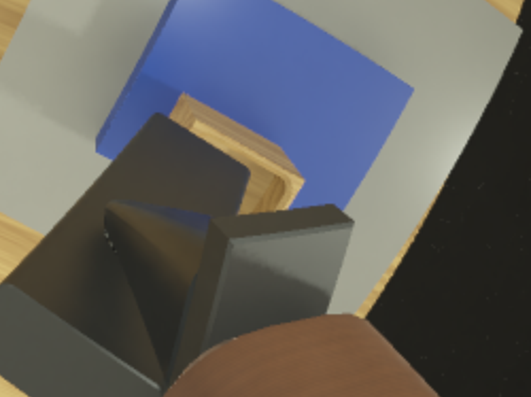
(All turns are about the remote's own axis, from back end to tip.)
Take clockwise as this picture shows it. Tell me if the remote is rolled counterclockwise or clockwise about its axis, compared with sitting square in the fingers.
clockwise

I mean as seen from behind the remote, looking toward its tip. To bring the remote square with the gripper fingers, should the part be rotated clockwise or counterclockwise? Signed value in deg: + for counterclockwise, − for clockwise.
22

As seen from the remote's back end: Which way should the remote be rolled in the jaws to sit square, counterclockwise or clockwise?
counterclockwise
